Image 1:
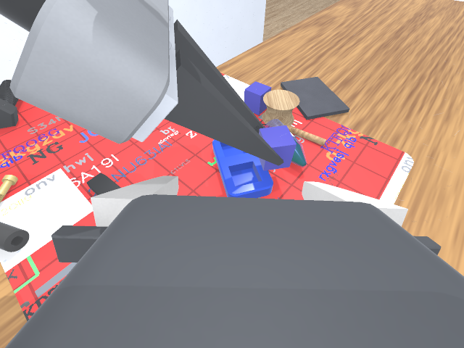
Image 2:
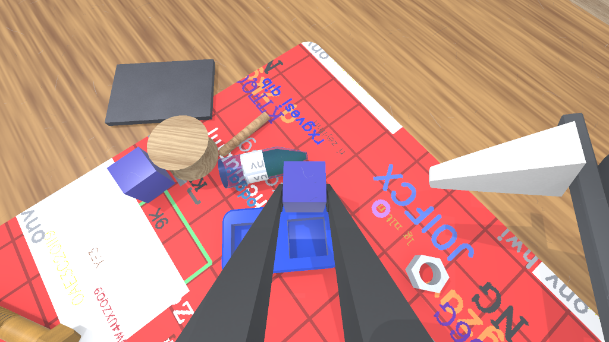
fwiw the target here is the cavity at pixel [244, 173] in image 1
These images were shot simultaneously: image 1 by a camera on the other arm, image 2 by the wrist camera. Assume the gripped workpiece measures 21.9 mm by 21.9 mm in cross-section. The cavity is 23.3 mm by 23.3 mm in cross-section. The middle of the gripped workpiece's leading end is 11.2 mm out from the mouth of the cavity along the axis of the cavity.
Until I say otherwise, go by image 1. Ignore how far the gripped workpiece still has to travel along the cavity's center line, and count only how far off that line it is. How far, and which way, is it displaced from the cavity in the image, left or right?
22.0 mm right
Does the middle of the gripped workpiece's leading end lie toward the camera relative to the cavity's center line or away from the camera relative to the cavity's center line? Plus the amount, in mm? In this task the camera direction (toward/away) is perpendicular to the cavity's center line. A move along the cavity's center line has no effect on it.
away, 9.8 mm
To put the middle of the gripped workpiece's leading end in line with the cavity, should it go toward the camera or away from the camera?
toward
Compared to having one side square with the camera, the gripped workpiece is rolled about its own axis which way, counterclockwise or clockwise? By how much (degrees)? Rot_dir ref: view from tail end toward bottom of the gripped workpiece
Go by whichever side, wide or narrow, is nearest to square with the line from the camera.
counterclockwise, 25 deg
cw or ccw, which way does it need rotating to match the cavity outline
ccw
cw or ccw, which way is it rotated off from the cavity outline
cw
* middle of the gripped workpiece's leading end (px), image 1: (272, 159)
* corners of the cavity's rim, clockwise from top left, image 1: (228, 166), (253, 161), (262, 180), (235, 187)
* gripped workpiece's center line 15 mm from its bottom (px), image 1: (275, 146)
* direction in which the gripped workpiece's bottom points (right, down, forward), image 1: [0.00, 0.62, 0.78]
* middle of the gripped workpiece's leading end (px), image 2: (304, 194)
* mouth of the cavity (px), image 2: (307, 237)
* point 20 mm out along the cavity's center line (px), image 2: (307, 233)
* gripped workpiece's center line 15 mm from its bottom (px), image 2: (304, 187)
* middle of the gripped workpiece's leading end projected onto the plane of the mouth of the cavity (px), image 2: (304, 198)
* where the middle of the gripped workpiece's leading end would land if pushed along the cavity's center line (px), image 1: (270, 167)
